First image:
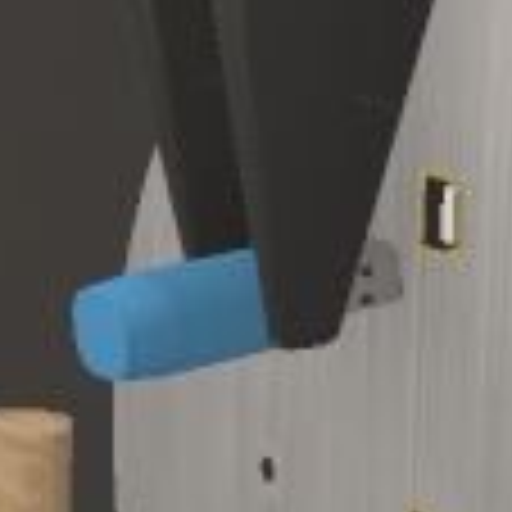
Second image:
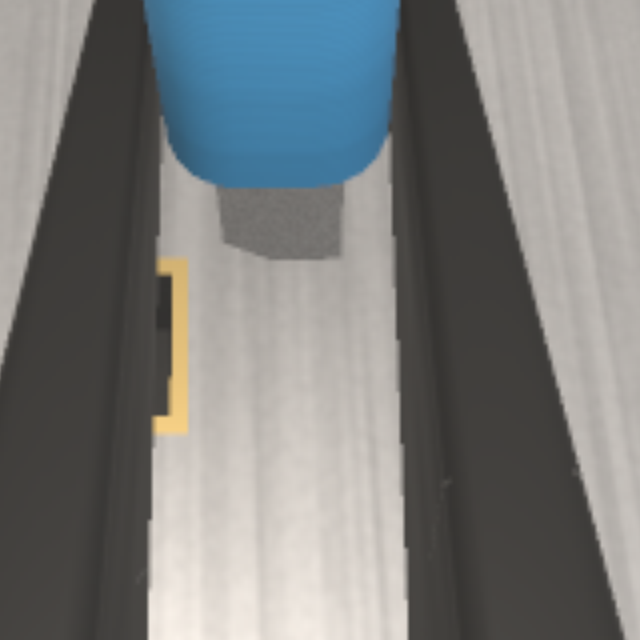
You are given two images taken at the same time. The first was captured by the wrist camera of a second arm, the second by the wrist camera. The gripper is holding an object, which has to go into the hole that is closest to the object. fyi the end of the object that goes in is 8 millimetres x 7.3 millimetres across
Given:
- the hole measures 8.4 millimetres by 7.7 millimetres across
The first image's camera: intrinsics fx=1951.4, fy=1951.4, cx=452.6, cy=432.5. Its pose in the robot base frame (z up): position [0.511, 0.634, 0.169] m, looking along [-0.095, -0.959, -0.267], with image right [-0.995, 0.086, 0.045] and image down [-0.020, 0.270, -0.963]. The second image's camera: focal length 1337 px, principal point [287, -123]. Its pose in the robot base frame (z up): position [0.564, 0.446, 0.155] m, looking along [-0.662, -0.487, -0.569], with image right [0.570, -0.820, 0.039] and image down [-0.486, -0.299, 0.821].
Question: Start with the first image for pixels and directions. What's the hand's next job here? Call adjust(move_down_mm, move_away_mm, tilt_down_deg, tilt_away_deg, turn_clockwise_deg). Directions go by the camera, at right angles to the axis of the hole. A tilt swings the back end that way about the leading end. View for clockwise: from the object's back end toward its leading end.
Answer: adjust(-6.1, -12.2, -6, 4, -2)
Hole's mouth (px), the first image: [442, 215]
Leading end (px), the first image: [384, 270]
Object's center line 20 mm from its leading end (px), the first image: [249, 301]
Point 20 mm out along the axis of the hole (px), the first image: [294, 225]
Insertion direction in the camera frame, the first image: [0.82, -0.12, 0.56]
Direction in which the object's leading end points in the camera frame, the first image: [0.76, -0.23, 0.61]
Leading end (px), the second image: [281, 201]
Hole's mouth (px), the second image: [107, 343]
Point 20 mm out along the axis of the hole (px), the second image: [94, 223]
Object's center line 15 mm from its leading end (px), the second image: [276, 77]
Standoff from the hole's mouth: 0.7 mm
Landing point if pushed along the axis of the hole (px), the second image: [280, 205]
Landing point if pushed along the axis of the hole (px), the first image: [389, 270]
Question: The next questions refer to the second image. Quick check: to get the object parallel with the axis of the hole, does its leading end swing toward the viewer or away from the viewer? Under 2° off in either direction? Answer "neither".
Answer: Away
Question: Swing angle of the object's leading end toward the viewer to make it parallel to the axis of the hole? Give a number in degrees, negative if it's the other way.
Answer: -5
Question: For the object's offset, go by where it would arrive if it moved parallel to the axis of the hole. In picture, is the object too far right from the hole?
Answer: Yes
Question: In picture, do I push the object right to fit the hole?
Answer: No
